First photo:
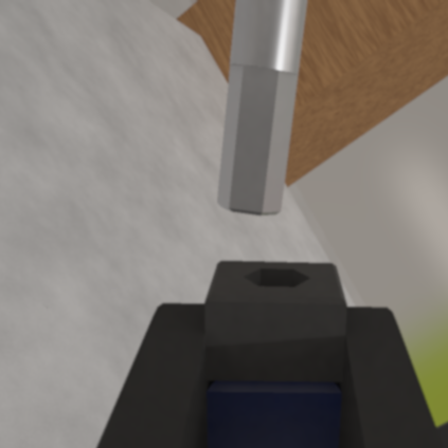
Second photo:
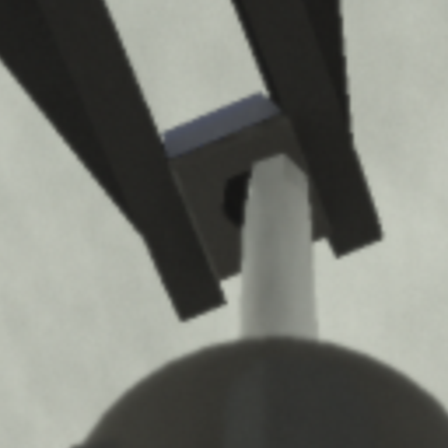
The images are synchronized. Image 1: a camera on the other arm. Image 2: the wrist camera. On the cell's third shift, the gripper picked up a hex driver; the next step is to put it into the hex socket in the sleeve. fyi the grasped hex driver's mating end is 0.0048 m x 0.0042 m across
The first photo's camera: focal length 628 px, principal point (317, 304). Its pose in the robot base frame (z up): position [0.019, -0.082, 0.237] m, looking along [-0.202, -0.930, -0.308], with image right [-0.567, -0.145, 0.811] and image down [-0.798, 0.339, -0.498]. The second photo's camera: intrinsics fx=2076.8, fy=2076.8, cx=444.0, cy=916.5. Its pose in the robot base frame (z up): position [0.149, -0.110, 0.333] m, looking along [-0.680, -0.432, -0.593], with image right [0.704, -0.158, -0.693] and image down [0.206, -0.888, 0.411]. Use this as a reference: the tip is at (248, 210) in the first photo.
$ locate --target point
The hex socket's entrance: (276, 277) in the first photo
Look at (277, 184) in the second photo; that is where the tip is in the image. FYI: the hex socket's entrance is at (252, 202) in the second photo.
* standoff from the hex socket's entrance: 0.55 cm
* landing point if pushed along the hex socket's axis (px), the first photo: (248, 281)
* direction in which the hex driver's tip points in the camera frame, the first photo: [-0.14, 0.95, 0.26]
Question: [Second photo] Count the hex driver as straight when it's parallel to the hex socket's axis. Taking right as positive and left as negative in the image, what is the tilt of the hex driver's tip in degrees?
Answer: 4°
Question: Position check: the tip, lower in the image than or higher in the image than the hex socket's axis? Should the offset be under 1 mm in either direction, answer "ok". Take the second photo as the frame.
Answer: higher
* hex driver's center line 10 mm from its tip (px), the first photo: (264, 70)
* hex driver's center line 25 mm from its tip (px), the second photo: (278, 263)
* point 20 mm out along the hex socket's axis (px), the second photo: (268, 230)
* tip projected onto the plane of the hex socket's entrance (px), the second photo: (272, 177)
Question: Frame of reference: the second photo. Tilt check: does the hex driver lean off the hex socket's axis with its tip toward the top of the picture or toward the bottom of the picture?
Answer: up
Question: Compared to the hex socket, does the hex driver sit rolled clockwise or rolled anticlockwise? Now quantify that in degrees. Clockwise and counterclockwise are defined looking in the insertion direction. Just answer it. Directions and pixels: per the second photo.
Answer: 4° clockwise
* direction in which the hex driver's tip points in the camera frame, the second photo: [-0.07, -0.51, 0.85]
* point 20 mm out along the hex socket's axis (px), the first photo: (282, 0)
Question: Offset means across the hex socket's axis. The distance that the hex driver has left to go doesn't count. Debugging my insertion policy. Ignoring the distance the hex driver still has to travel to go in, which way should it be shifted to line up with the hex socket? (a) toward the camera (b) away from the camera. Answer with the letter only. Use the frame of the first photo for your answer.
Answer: b
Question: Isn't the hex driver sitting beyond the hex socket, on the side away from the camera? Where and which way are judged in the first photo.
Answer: No
